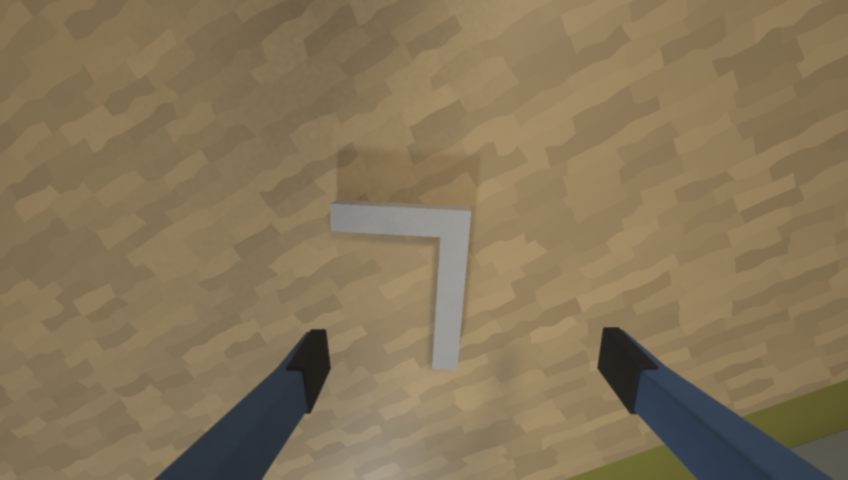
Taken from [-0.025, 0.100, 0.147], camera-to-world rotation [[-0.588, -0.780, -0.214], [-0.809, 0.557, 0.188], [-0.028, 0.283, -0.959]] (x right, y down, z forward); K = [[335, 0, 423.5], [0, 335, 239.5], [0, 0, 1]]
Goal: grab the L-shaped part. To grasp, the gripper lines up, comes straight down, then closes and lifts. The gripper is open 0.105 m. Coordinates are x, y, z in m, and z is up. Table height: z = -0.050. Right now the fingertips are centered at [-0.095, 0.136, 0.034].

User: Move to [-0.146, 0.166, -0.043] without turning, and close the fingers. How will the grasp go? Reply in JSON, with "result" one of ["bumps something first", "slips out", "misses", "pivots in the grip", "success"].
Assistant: {"result": "success"}

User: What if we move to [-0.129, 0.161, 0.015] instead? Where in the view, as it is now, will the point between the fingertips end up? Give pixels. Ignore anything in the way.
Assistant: [455, 402]

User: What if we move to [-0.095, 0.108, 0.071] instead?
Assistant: [558, 379]

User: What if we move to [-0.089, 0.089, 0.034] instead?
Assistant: [561, 274]

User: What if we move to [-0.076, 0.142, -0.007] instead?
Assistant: [423, 279]

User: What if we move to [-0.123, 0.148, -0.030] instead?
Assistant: [464, 329]

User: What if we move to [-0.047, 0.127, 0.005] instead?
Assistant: [412, 221]

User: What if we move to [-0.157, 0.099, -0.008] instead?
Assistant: [581, 351]
